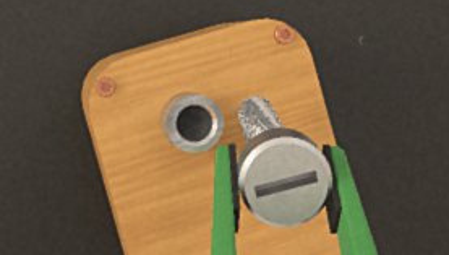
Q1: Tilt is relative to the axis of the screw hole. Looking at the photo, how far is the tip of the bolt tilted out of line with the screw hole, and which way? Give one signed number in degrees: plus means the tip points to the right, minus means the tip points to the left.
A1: 9°
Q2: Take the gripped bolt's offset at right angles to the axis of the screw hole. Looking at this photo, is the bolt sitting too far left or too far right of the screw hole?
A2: It's sitting too far right.
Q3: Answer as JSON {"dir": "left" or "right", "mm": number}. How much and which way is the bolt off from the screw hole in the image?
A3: {"dir": "right", "mm": 12.4}
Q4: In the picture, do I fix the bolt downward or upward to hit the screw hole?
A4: Fix it downward in the picture.
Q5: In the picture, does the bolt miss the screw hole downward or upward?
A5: It misses upward in the picture.
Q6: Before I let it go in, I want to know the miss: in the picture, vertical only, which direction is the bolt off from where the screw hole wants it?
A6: Up
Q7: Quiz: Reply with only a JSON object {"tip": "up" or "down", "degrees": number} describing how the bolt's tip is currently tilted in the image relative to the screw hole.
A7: {"tip": "up", "degrees": 8}
